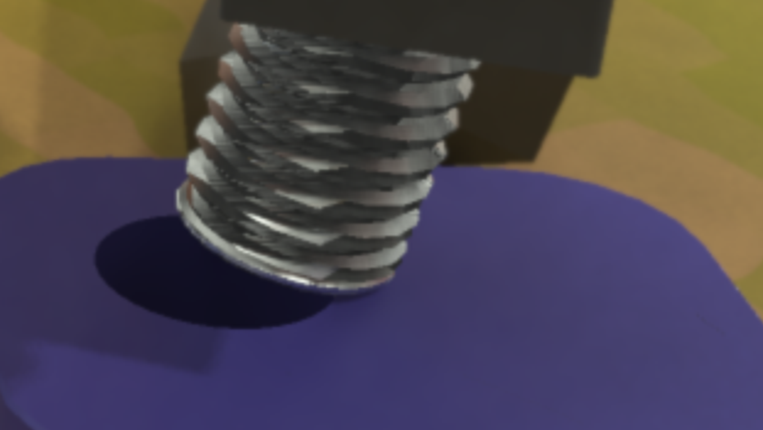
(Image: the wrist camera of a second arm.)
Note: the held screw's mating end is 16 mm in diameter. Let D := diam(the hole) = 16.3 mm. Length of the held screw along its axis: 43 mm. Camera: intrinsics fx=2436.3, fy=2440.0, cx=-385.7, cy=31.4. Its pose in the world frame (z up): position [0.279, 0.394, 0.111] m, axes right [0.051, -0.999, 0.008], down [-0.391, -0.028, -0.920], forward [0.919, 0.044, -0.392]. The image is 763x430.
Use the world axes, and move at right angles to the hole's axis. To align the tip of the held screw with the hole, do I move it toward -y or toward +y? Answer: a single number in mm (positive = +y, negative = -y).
5.0
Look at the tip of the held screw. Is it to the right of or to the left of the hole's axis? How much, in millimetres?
right, 4.3 mm
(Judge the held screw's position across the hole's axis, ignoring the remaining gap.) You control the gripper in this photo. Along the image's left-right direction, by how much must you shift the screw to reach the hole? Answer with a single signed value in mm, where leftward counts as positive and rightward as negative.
+4.3 mm
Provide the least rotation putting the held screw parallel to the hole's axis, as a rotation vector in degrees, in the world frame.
[-11, 2, 0]
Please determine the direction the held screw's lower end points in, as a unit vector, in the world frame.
[0.04, 0.19, -0.98]
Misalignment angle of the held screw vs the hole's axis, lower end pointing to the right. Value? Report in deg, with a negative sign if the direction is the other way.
-11
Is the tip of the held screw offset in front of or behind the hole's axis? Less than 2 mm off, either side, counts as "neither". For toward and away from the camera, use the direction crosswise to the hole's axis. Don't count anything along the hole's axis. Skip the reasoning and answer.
behind
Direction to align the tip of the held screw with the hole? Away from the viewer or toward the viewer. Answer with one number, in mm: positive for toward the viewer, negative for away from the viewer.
3.3
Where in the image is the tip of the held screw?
[283, 236]
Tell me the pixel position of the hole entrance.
[214, 269]
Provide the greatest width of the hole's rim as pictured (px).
244 px
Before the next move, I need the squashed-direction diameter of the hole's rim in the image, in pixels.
110 px
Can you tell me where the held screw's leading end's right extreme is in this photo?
[388, 269]
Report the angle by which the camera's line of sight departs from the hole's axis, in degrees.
62 deg
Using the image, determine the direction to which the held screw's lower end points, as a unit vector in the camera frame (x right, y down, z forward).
[-0.19, 0.88, 0.43]
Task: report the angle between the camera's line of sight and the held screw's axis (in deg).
64 deg
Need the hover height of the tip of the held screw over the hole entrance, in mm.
1.5 mm
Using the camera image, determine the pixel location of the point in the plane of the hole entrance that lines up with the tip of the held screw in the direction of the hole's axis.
[281, 256]
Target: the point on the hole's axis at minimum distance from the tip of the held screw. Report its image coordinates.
[217, 249]
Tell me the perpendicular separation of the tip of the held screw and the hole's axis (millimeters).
5.4 mm
